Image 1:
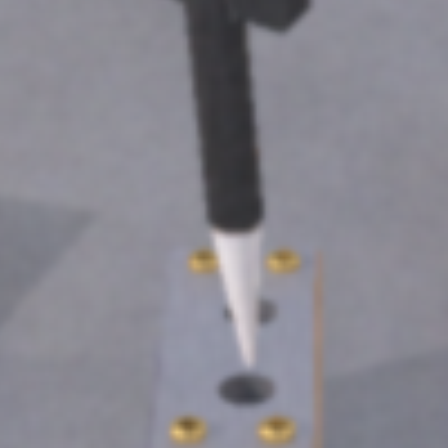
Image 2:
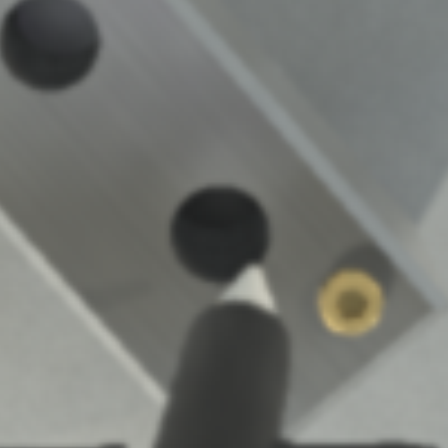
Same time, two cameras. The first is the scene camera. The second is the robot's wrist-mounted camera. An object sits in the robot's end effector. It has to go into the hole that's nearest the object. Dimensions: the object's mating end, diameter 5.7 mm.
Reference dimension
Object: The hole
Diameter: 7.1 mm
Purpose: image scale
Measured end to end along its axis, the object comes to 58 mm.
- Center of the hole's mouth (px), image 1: (246, 389)
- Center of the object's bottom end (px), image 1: (250, 361)
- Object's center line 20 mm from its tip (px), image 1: (234, 205)
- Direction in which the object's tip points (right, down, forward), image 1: [0.08, 0.82, 0.57]
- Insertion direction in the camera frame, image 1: [0.02, 0.79, 0.61]
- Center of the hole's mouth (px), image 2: (220, 234)
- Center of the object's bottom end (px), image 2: (253, 274)
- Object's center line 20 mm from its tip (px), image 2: (236, 358)
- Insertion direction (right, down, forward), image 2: [0.03, -0.16, 0.99]
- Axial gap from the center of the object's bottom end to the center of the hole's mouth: 5.5 mm
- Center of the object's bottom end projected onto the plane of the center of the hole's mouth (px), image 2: (251, 256)
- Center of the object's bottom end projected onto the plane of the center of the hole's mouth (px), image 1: (251, 401)
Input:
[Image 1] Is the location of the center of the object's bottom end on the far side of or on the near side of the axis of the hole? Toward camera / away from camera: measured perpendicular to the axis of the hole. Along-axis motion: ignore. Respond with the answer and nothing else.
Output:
Near side
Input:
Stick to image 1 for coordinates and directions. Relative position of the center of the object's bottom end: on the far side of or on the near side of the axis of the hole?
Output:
Near side
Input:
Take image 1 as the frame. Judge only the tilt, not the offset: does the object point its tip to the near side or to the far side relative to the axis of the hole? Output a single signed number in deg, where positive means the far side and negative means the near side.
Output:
-2.8
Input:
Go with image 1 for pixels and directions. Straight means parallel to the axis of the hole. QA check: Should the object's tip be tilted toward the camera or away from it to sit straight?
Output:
The tip should be tilted 2.8° away from the camera.
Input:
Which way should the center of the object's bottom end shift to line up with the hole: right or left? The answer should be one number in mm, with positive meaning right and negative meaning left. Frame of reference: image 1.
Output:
-0.5
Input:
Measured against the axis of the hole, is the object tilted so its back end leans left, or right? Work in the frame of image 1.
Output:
Left
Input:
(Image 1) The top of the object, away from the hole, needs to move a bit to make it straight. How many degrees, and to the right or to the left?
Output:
3.8° to the right
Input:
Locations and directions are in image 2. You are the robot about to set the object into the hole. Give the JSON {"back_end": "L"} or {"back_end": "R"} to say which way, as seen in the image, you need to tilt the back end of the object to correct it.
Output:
{"back_end": "R"}
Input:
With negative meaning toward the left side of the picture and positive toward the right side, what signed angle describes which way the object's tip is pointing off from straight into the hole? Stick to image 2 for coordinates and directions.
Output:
+4.7°
